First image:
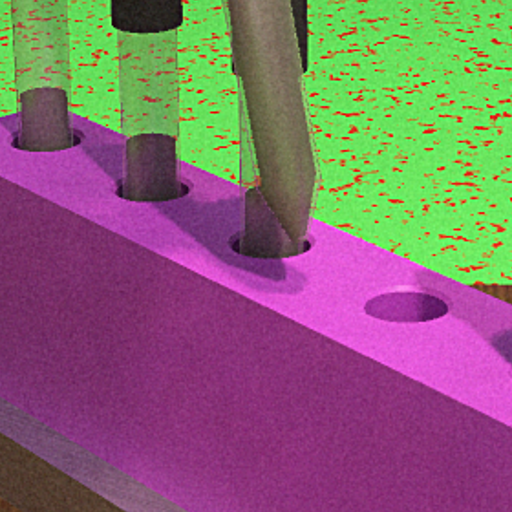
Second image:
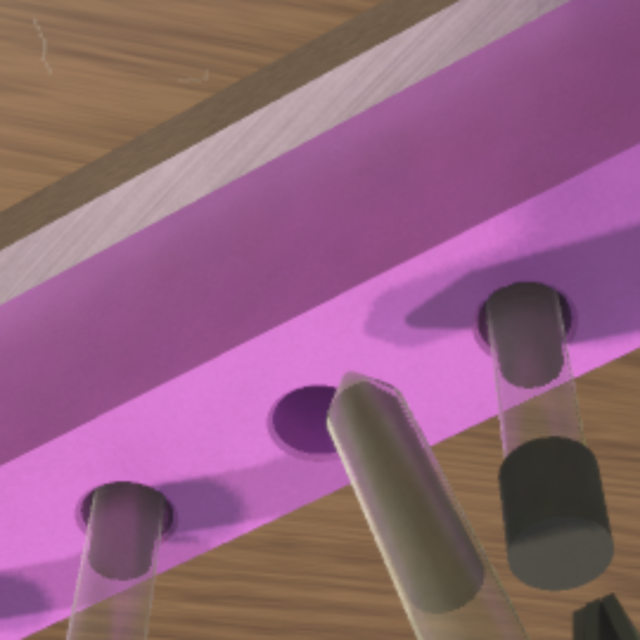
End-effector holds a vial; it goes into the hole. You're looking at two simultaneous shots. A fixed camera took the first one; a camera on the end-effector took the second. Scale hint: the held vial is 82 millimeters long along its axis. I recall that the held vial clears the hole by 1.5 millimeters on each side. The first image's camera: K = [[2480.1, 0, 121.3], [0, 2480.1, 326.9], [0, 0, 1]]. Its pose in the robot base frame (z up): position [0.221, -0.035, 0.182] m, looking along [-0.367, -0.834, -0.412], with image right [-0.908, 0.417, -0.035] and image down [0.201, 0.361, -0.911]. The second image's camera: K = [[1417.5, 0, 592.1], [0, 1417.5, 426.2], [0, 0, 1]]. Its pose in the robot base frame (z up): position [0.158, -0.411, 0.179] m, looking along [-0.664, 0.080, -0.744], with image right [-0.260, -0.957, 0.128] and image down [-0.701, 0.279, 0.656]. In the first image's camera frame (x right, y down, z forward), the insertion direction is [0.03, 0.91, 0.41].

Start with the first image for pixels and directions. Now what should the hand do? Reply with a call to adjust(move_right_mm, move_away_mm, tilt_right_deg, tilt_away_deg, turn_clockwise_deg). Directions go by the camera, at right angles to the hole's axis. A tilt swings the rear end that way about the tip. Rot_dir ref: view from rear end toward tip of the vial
adjust(17.3, -2.2, 10, -12, 0)
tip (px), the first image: [299, 240]
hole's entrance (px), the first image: [406, 303]
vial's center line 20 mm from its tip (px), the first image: [278, 121]
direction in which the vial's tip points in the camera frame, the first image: [0.19, 0.96, 0.19]
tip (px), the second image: [350, 379]
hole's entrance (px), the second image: [319, 424]
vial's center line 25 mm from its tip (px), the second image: [398, 480]
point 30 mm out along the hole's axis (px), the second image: [315, 572]
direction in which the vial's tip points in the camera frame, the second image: [-0.37, -0.52, 0.77]
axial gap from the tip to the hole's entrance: 10.2 mm
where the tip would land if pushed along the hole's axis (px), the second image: [350, 334]
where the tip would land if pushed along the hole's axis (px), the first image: [300, 298]
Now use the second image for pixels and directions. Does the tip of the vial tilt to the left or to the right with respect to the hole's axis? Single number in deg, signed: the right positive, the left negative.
-13.1
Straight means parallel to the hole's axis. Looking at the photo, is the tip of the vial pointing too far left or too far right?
It's pointing too far left.
